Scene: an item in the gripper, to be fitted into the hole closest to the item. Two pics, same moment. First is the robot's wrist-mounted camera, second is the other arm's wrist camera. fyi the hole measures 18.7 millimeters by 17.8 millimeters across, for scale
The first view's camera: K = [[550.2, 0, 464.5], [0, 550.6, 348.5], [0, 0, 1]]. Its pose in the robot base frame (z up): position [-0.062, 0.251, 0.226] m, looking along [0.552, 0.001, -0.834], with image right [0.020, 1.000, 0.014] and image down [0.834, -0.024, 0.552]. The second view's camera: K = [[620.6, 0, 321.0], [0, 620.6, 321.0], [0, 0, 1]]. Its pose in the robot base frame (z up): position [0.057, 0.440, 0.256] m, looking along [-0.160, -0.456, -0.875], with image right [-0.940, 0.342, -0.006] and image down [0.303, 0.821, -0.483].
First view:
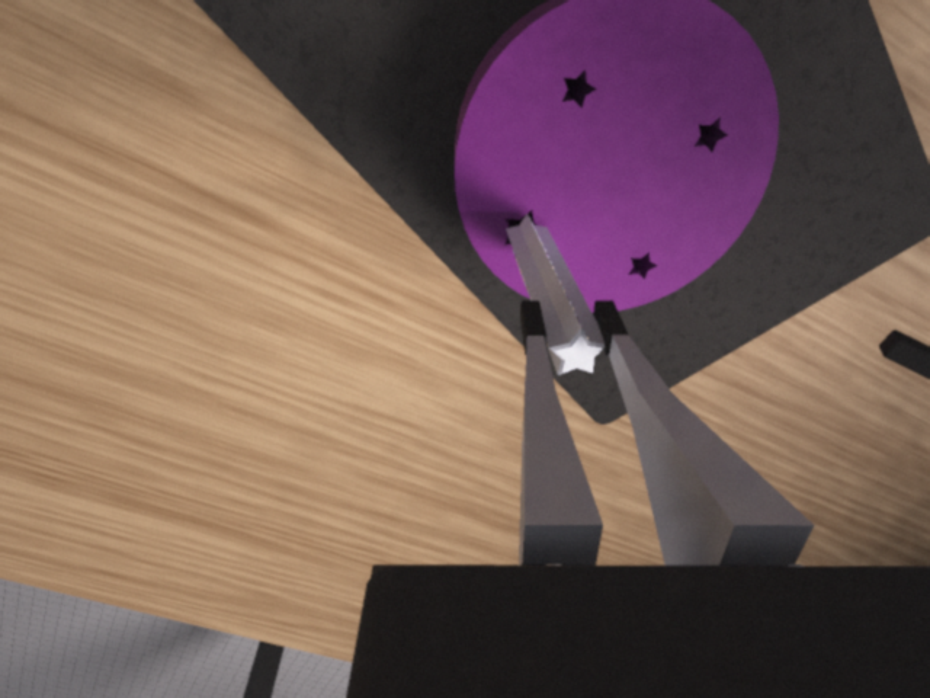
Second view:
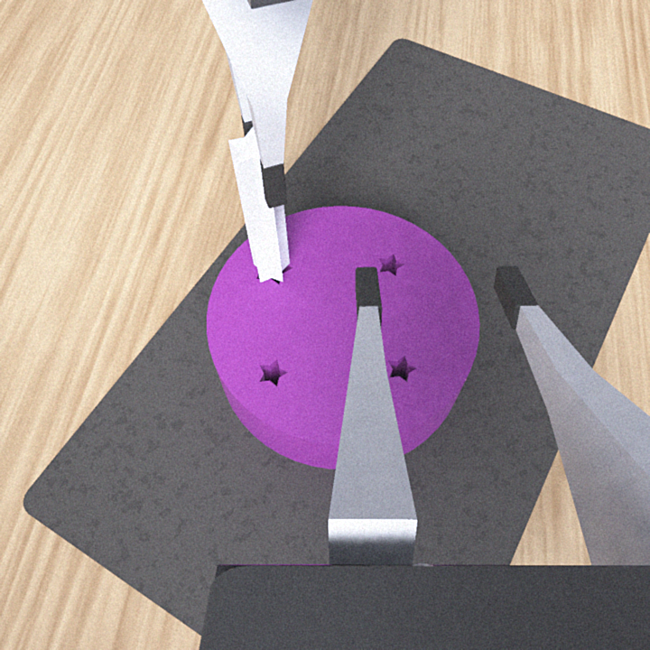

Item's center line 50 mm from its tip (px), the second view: [262, 207]

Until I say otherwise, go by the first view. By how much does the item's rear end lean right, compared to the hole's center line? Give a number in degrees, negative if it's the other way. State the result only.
3

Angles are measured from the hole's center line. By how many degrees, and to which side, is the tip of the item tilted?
3° to the left
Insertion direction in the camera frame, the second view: [0.01, 0.48, 0.88]

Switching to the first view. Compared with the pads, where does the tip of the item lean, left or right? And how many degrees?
Left, 5°
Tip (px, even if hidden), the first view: [525, 233]
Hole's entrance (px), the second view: [272, 268]
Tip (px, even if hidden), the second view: [271, 269]

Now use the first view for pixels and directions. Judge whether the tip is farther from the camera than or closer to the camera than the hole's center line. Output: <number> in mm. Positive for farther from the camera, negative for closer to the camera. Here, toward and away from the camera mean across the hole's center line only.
0.9

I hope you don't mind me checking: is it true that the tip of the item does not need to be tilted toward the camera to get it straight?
Yes

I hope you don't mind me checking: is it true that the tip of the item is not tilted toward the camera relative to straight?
No
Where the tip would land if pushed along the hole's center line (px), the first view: [525, 233]
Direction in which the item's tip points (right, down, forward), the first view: [-0.08, -0.57, 0.82]
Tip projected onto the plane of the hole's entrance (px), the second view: [272, 270]
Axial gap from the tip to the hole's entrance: 0.6 mm
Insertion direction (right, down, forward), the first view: [-0.01, -0.55, 0.83]
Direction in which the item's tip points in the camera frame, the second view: [0.00, 0.42, 0.91]

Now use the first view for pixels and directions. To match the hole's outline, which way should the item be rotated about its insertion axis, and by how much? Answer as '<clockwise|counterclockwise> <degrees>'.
clockwise 18
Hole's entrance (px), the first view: [523, 231]
